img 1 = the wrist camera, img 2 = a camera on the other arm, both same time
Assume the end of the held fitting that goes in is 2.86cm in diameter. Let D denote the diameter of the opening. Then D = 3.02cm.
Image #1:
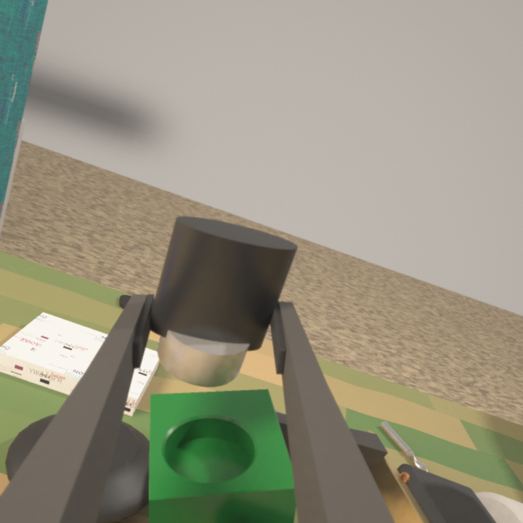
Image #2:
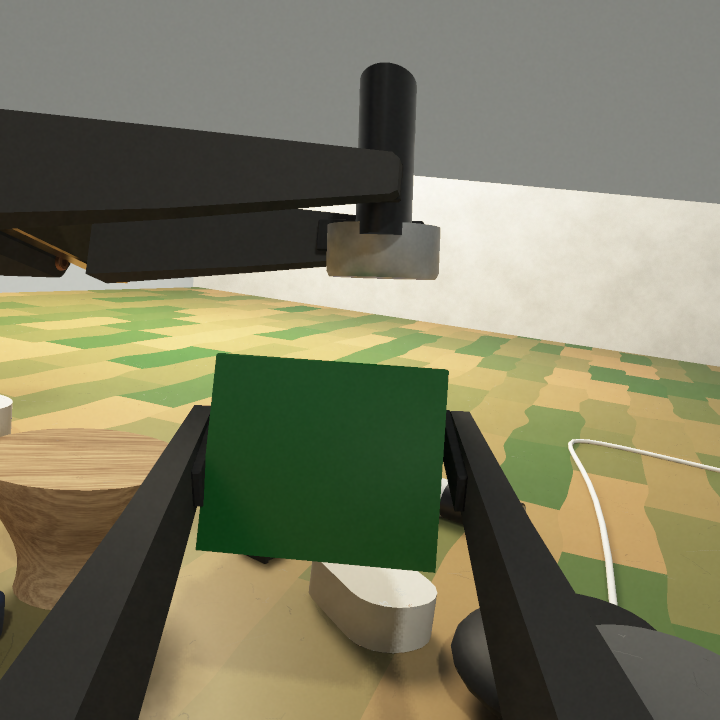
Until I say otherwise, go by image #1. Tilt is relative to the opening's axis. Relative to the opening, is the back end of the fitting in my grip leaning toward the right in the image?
Yes

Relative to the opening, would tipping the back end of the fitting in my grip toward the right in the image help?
No

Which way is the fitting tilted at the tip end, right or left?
Left

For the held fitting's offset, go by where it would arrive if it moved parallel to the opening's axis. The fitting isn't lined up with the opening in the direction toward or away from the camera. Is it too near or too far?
Too far

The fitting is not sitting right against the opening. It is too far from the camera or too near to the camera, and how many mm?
Too far from the camera, by 11.7 mm.

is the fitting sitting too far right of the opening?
no
